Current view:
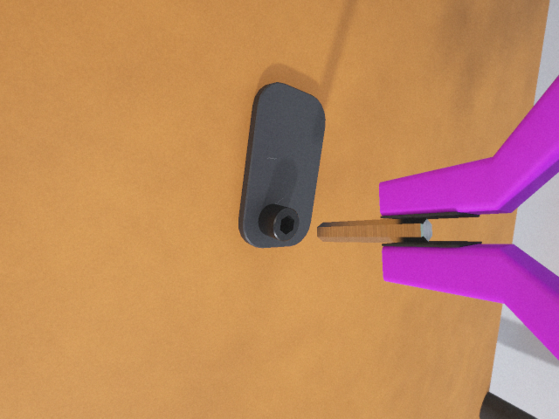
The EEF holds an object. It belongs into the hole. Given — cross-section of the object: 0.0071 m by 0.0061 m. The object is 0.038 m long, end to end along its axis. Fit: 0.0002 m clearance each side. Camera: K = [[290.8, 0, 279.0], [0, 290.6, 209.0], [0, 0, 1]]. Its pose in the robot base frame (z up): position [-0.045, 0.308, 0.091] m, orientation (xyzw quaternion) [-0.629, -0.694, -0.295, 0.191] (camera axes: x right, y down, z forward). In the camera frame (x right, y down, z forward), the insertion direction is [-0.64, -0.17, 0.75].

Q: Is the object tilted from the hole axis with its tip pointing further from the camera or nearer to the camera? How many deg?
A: Further, 4°
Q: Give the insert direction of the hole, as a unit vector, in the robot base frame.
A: [0.00, 0.00, -1.00]
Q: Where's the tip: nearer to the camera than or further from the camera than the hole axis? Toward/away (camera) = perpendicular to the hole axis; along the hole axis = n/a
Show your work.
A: Tip at x=322, y=232, hole at x=287, y=224
Gap along the axis ≈ 8.9 mm
Pushed straight in, it lands at x=305, y=226
Its miss has a component of 17.6 px further from the camera
Scale that way ≈ 1.87 px/mm
Offset = 17.6 / 1.87 = 9.4 mm
Answer: Further
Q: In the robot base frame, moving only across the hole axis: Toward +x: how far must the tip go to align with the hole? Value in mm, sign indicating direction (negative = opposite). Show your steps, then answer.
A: Move toward the bottom of the picture ≈ 1.3 mm, along [0.98, -0.22, 0.00]
Move further from the camera ≈ -9.4 mm, along [0.22, 0.98, 0.00]
x: 1.3 × 0.98 + -9.4 × 0.22 = -0.8 mm
Answer: -0.8
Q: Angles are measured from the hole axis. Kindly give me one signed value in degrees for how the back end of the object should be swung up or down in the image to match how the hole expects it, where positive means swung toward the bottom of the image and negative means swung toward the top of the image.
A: +13°
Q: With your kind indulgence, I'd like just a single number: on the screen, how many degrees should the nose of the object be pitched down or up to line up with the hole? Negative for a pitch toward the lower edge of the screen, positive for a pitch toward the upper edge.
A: +13°
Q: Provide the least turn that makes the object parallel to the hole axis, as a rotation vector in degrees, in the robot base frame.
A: [-1, 14, 0]
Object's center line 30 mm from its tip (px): x=400, y=230
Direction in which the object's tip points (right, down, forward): [-0.63, 0.07, 0.77]
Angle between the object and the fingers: 6°
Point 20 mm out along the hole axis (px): x=328, y=238
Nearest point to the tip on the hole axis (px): x=304, y=230
